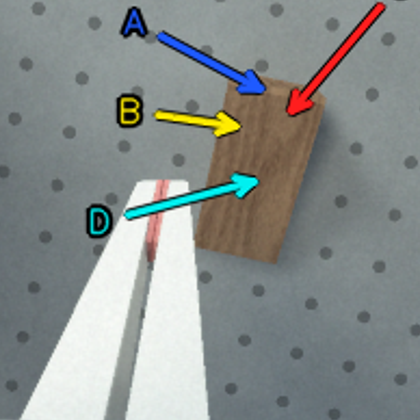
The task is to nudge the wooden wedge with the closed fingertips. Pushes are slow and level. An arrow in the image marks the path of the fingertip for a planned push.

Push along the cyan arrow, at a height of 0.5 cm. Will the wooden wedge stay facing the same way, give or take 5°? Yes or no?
No
